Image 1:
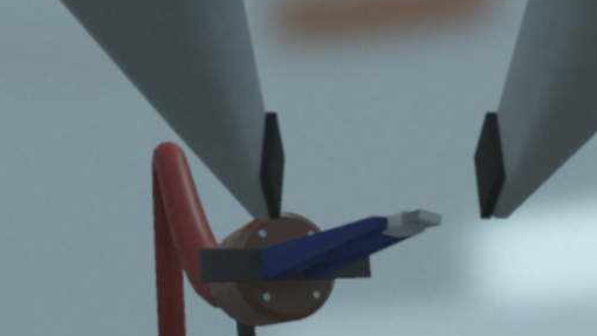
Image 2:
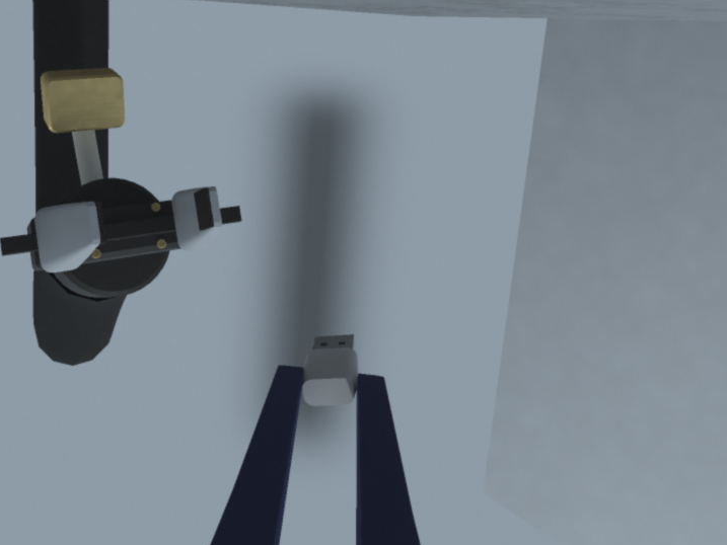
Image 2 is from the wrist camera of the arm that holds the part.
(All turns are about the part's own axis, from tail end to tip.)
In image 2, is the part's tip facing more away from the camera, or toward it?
Away

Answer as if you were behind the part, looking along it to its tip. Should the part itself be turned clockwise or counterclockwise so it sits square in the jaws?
Clockwise

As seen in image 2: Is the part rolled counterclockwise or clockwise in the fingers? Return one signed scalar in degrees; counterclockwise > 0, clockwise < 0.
11

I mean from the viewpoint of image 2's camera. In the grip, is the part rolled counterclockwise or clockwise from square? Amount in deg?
11° counterclockwise

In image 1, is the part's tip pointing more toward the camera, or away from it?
Toward
